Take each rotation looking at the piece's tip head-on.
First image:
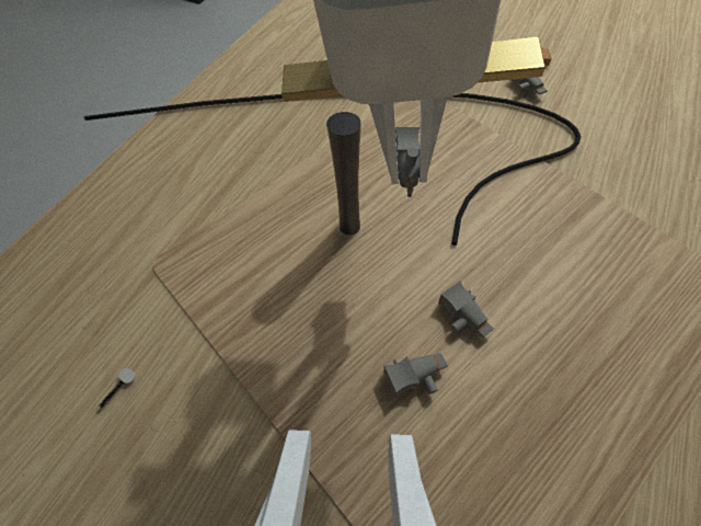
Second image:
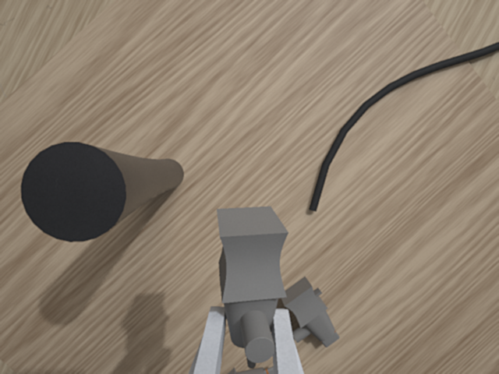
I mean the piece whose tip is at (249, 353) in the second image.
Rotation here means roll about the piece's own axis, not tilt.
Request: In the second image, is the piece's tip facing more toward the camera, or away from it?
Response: Away

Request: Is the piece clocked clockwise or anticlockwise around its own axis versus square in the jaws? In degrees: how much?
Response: 9° clockwise
